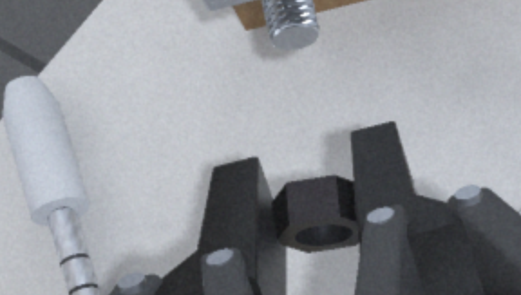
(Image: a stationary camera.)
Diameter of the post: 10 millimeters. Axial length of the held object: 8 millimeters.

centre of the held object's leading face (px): (319, 193)
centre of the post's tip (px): (295, 38)
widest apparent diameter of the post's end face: 50 px
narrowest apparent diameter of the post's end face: 24 px
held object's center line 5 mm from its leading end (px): (322, 217)
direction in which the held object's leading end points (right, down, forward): [-0.15, -0.92, 0.37]
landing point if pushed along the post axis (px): (287, 40)
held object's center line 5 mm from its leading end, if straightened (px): (325, 217)
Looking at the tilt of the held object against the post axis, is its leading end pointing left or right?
right
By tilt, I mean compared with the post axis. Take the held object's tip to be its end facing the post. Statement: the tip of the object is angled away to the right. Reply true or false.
true
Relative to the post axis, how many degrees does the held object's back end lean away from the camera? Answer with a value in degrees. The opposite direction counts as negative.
1.4
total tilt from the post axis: 6.2°
